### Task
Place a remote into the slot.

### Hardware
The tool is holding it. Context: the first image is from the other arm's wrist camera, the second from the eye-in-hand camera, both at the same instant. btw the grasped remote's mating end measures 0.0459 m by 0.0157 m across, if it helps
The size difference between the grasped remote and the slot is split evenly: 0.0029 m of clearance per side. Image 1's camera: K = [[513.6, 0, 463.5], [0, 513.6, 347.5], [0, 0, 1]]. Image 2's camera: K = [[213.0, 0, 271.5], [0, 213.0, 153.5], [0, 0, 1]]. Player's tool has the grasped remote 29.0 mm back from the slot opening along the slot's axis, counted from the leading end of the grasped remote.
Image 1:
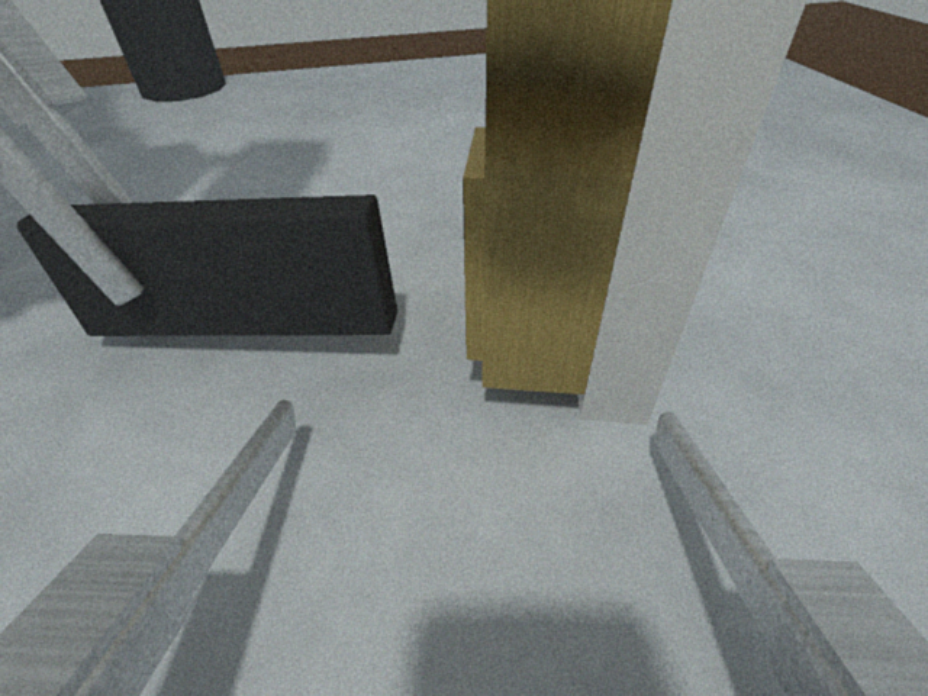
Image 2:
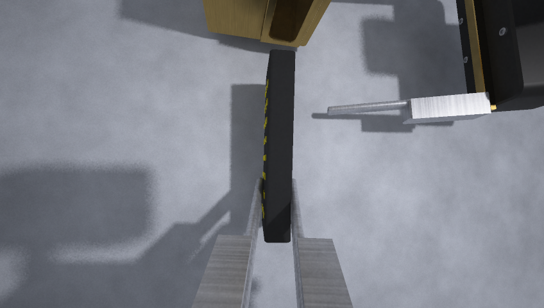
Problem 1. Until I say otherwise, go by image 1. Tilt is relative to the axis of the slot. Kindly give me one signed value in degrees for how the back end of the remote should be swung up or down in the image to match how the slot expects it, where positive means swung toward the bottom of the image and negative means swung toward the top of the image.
-3.8°
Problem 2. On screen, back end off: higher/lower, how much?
Lower, 3.8°
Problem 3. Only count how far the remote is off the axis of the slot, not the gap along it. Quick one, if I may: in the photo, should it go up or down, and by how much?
Up, 6.8 mm
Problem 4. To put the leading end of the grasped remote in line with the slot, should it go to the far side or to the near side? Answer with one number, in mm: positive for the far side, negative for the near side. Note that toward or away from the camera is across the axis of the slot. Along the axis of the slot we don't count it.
-9.2
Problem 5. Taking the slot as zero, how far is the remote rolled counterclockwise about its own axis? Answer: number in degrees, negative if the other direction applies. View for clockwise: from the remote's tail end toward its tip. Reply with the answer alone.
+5.1
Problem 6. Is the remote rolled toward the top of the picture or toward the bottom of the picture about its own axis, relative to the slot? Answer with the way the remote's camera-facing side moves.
up
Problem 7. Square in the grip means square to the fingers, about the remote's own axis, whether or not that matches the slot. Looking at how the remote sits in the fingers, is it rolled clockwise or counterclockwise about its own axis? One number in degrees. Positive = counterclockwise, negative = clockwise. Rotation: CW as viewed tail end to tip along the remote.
-6.1
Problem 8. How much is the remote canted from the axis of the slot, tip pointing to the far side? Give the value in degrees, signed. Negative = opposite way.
-0.5
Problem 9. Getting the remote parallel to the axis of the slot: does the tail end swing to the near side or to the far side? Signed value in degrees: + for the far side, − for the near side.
-0.5
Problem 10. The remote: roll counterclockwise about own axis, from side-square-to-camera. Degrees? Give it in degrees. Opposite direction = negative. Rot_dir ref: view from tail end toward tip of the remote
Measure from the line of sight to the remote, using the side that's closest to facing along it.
-29.7
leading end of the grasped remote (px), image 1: [384, 268]
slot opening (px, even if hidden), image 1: [470, 250]
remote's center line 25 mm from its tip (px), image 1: [311, 269]
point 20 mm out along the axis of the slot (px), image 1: [405, 247]
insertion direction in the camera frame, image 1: [0.99, 0.06, -0.09]
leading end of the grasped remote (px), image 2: [278, 66]
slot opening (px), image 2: [289, 17]
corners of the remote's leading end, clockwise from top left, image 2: [271, 49], [294, 50], [284, 78], [266, 77]
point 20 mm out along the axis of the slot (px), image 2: [288, 46]
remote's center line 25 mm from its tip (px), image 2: [277, 101]
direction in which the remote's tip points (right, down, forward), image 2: [0.03, -1.00, 0.03]
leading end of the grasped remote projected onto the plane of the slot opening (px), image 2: [280, 27]
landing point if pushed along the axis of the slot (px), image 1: [471, 272]
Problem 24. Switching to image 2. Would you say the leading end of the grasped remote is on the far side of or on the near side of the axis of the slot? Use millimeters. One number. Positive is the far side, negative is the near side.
+9.9
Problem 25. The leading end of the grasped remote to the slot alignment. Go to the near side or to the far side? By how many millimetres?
9.9 mm to the near side
